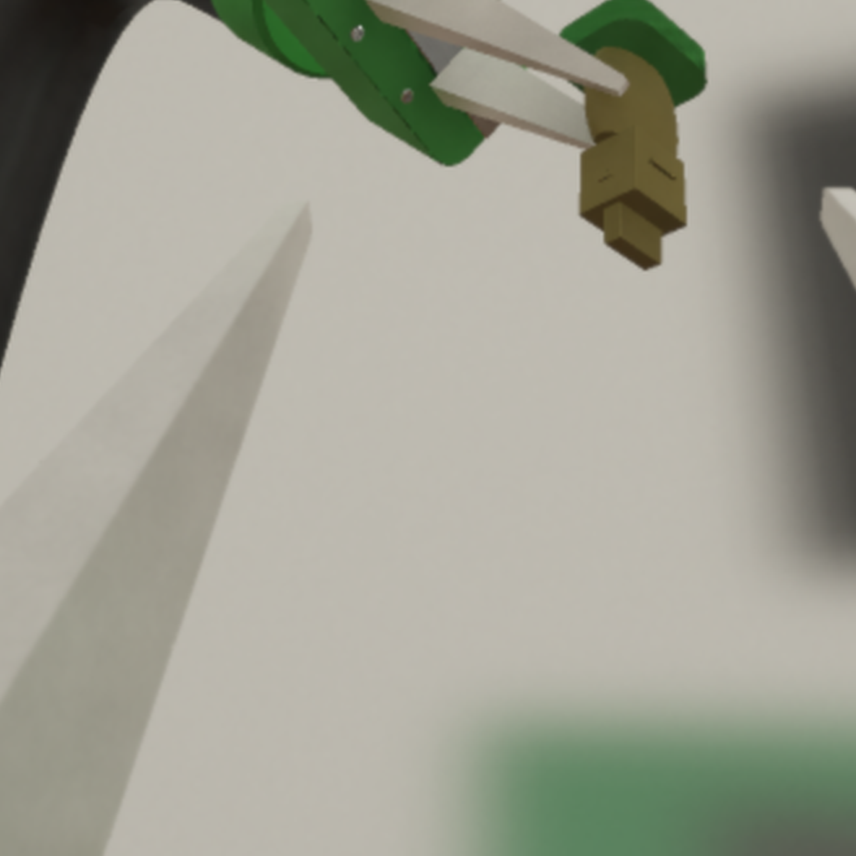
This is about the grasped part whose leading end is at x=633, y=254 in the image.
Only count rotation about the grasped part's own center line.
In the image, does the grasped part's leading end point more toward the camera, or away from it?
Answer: toward
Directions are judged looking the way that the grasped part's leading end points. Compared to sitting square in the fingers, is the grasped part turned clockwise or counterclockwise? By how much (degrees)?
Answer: clockwise, 19°
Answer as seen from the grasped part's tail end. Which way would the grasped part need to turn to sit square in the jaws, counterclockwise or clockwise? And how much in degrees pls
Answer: counterclockwise, 19°
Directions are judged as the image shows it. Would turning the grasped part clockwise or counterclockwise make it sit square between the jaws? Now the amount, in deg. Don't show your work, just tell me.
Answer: clockwise, 19°
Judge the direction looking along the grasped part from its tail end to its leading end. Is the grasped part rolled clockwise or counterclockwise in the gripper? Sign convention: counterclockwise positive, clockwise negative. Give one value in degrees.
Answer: -19
